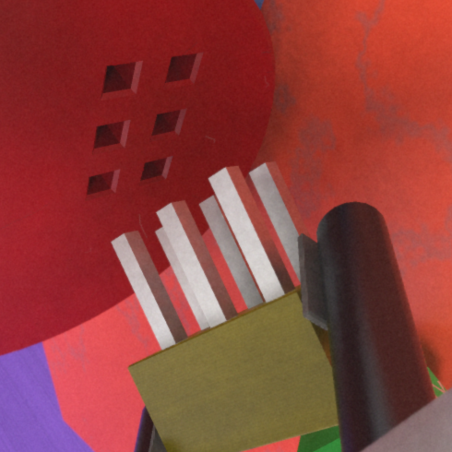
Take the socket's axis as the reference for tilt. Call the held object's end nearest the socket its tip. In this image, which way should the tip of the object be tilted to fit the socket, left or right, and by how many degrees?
Left, 12 degrees
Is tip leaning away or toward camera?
toward
